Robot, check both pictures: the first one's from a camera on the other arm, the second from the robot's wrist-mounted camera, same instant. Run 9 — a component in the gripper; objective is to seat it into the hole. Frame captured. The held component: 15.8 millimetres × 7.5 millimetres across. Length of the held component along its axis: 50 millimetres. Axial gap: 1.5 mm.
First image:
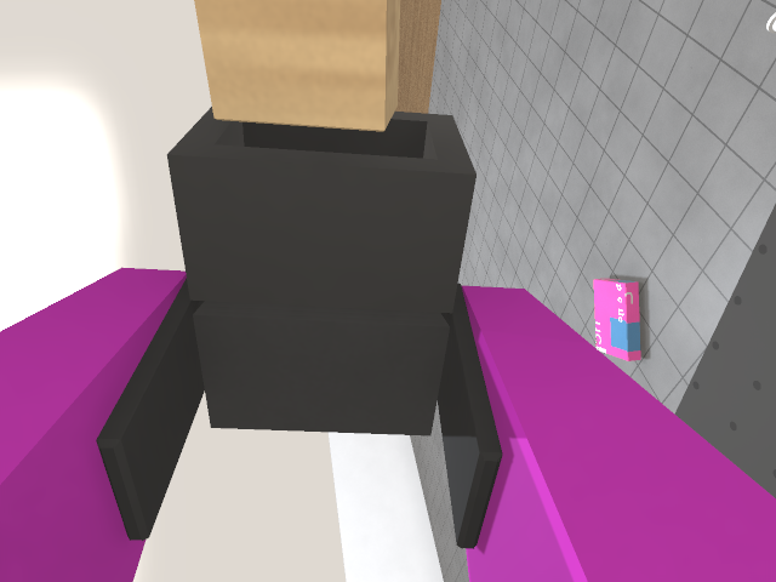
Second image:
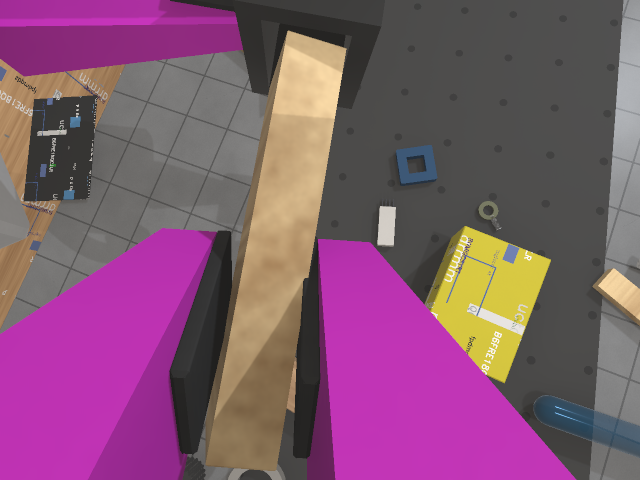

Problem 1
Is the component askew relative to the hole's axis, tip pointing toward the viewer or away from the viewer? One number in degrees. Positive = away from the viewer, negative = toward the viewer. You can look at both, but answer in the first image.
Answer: 1

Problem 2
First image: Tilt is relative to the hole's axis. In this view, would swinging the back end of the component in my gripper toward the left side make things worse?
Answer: Yes

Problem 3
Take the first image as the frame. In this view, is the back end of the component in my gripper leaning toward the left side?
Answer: Yes

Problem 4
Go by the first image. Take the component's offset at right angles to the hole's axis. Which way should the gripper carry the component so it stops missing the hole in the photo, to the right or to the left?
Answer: It should carry it to the right.

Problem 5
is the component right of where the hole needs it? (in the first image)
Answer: no

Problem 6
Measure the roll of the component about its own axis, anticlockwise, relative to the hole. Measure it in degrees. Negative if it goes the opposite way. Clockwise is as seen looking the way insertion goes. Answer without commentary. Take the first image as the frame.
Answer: -10

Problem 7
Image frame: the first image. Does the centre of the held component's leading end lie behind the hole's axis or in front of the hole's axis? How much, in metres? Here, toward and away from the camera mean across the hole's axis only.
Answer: 0.0003 m behind

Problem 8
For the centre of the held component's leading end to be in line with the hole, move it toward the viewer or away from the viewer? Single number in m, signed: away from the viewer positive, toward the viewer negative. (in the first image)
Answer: -0.0003

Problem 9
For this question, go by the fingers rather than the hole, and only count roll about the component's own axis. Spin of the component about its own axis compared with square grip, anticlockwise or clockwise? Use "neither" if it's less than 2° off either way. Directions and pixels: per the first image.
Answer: clockwise
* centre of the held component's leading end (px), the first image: (309, 113)
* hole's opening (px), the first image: (331, 131)
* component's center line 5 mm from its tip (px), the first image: (305, 57)
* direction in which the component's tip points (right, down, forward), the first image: [-0.02, 0.82, 0.57]
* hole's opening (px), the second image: (304, 65)
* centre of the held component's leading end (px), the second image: (304, 69)
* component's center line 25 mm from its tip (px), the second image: (272, 243)
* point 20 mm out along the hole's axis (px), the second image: (283, 200)
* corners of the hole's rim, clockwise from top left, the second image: (260, 19), (352, 36), (336, 99), (268, 87)
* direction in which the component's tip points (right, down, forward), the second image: [0.16, -0.98, 0.15]
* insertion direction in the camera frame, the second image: [0.15, -0.99, 0.09]
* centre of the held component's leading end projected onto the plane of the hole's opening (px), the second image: (305, 58)
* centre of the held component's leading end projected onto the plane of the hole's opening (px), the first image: (309, 129)

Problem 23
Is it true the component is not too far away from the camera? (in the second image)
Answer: Yes

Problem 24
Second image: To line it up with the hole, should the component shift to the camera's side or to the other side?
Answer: the other side
